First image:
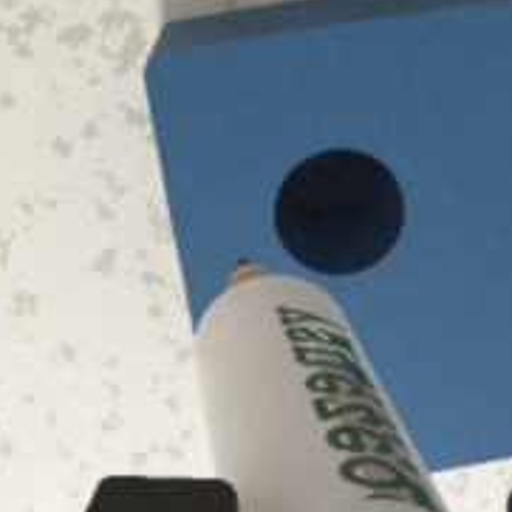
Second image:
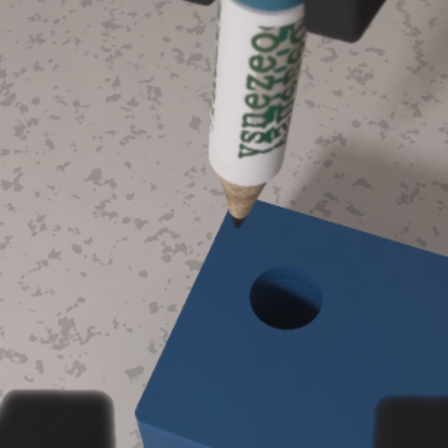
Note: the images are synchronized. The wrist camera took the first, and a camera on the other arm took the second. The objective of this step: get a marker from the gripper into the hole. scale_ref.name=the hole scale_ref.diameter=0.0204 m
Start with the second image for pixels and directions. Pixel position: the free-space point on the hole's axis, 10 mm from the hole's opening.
[287, 278]
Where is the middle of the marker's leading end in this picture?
[237, 225]
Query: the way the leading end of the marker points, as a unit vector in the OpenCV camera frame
[-0.06, 0.47, 0.88]
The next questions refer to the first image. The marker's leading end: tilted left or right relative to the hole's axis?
left
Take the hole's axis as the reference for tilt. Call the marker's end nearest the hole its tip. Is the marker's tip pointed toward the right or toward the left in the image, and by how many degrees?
Toward the left, 4.3°
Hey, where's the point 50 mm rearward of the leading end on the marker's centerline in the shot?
[300, 430]
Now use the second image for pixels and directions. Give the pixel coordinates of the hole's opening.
[286, 297]
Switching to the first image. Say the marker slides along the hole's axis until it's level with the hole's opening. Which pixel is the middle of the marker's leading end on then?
[239, 216]
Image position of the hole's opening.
[339, 213]
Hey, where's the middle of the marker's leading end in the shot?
[243, 264]
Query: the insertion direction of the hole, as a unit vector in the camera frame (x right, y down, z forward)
[-0.12, -0.37, 0.92]
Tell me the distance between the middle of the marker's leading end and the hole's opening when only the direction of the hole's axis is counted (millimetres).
24.3 mm
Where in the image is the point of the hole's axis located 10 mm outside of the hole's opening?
[347, 231]
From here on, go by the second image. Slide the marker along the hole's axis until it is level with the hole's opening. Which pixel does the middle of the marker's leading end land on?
[237, 274]
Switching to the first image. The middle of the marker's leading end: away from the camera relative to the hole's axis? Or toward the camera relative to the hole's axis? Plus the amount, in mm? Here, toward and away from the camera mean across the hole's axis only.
toward, 3.4 mm
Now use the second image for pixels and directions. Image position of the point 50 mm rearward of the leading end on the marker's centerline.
[253, 96]
